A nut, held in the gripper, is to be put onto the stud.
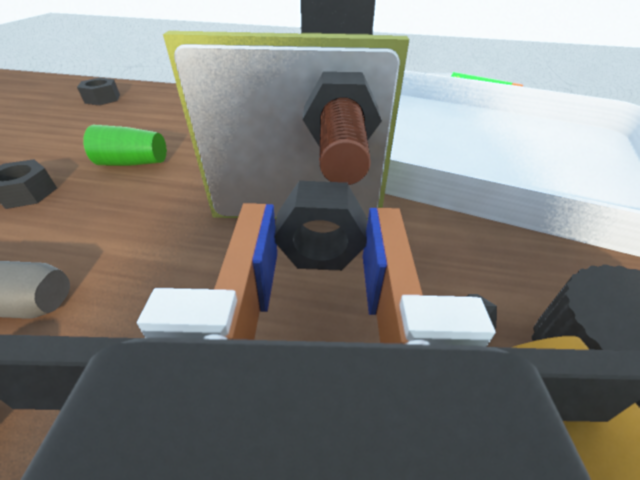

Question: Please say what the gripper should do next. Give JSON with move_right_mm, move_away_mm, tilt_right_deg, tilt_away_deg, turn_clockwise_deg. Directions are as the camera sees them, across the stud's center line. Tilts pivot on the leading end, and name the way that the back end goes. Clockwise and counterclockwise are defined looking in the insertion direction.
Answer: {"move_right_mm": 7.4, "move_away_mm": -17.5, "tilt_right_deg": 1, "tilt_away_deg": 0, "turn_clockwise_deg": 0}
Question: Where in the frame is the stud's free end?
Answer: (345, 164)
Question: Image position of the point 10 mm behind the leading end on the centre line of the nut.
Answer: (320, 233)
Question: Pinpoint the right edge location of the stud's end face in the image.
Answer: (369, 164)
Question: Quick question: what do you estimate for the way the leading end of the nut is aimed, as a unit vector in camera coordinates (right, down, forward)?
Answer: [0.03, -0.68, 0.73]
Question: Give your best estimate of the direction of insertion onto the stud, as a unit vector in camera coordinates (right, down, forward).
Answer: [0.01, -0.68, 0.73]
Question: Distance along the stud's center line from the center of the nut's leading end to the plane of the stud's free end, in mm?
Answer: 1.4 mm
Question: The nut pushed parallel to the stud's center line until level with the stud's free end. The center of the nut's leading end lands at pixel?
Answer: (322, 211)
